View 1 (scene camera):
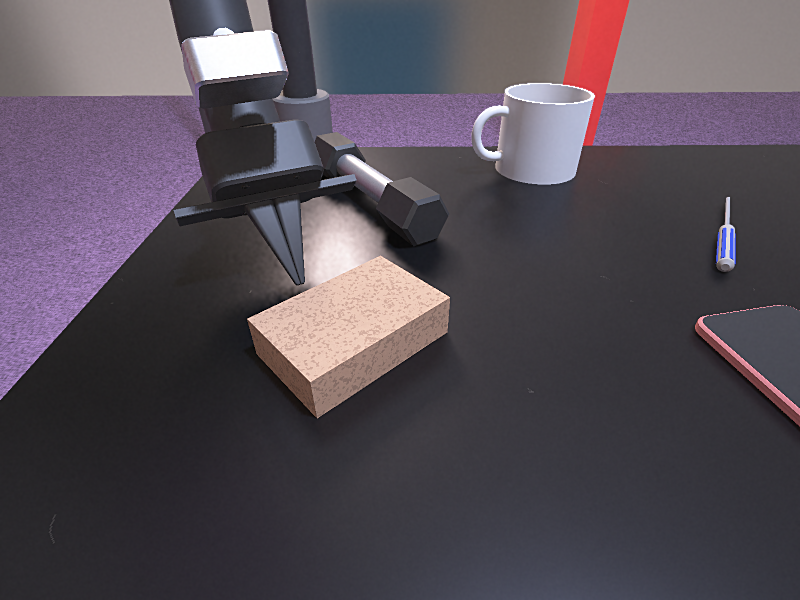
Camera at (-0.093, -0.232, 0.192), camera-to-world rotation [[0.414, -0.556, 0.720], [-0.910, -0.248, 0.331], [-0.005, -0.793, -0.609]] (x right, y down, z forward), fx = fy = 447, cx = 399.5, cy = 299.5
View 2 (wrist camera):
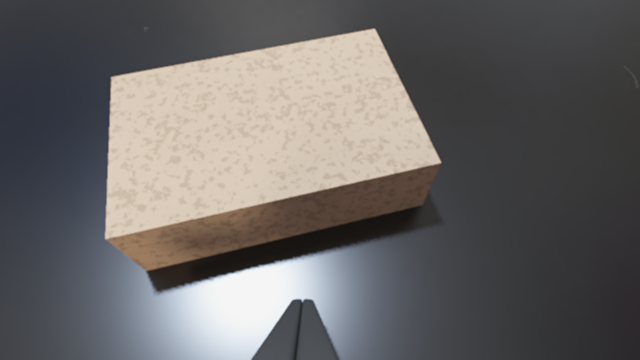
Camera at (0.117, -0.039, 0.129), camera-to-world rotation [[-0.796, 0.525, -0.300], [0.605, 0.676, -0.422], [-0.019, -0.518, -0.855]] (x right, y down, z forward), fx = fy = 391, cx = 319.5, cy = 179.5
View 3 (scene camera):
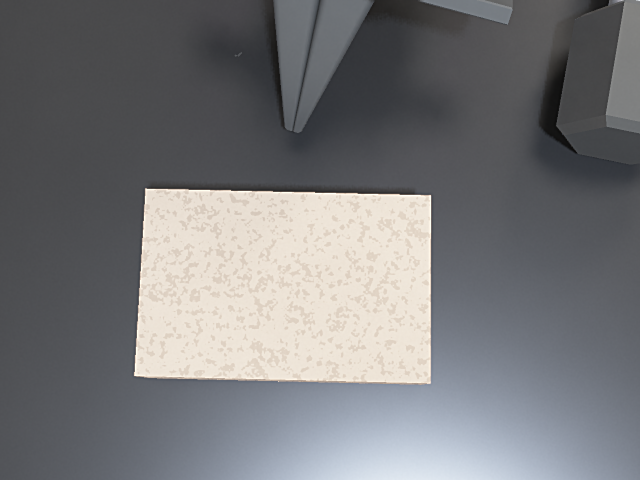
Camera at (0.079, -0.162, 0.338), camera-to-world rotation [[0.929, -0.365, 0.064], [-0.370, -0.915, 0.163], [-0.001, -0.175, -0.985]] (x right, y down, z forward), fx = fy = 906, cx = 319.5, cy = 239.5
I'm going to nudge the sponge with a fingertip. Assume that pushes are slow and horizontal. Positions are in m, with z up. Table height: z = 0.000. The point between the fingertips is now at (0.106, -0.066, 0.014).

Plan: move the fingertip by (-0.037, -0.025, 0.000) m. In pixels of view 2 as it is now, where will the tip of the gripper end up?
(348, 177)

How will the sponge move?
It slides, and turns counterclockwise by about 10° (seen from above).

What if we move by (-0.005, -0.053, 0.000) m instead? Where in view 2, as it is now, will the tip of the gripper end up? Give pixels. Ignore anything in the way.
(226, 173)

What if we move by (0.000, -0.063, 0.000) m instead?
(199, 161)

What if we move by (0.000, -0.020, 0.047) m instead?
(232, 168)

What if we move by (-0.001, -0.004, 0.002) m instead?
(296, 290)
